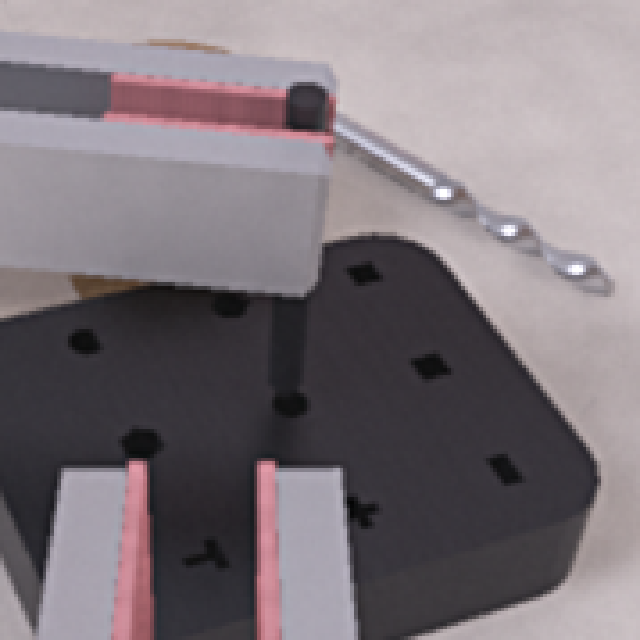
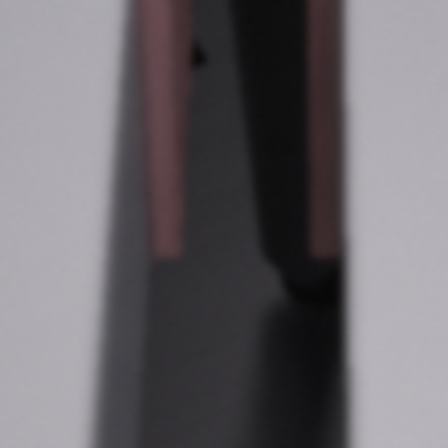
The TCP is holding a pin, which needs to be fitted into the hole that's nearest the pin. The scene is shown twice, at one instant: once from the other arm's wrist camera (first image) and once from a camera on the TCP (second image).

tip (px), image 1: (284, 394)
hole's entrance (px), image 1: (290, 403)
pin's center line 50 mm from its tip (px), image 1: (304, 133)
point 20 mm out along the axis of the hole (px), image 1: (301, 308)
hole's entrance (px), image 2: (326, 272)
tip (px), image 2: (308, 278)
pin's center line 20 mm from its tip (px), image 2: (283, 57)
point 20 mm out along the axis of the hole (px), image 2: (298, 48)
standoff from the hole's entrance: 1 mm
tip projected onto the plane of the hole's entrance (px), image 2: (309, 287)
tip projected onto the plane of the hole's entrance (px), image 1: (283, 398)
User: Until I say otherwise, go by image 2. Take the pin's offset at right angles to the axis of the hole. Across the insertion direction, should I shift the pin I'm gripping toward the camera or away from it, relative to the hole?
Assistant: I should shift it away from the camera.
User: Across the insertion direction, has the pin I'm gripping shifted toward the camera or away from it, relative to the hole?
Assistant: It has shifted toward the camera.
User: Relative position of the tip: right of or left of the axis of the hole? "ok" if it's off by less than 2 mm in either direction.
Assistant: ok
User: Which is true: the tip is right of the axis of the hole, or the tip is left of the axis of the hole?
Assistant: left
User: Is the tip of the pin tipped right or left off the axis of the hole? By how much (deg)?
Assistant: left, 0.7°
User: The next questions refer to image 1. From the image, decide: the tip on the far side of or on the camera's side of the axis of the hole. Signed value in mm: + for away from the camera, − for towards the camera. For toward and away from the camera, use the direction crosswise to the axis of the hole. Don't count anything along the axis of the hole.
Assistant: 1
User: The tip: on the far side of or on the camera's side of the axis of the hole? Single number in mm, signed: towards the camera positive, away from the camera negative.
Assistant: -1
